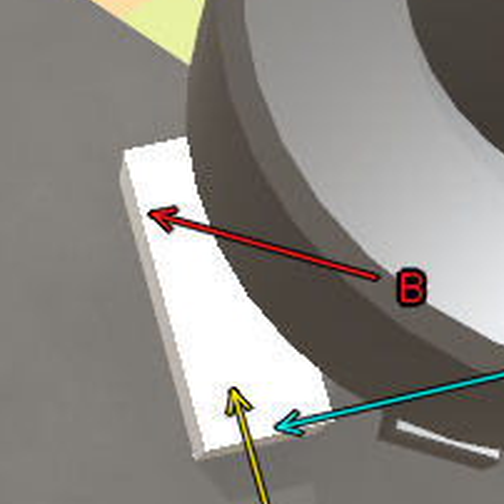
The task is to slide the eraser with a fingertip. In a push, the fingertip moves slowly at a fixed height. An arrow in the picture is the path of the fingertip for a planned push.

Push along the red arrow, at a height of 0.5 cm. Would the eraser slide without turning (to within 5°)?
No.

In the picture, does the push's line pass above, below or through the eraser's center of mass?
Above it

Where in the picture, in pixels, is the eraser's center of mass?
(220, 292)

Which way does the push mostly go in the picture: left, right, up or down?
left

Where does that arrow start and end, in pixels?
From (375, 277) to (152, 214)
